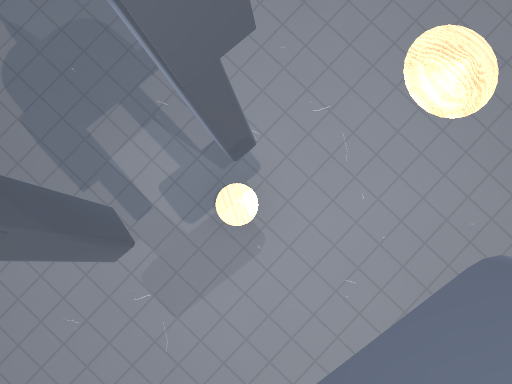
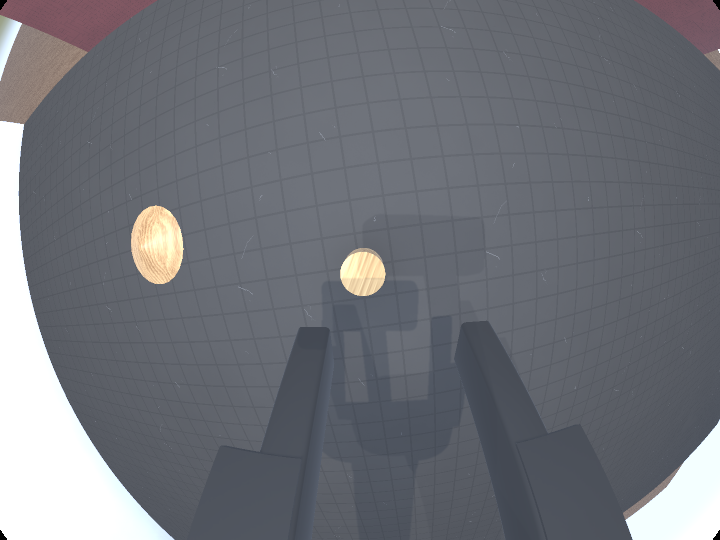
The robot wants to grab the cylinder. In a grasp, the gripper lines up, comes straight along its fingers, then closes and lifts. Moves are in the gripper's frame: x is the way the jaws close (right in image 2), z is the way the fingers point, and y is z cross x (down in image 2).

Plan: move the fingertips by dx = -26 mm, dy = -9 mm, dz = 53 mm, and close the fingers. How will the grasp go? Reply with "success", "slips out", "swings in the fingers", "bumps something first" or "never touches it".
success

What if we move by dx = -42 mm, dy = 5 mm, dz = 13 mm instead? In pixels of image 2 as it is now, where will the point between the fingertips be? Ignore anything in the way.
(306, 334)

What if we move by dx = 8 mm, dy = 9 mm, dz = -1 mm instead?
(412, 359)
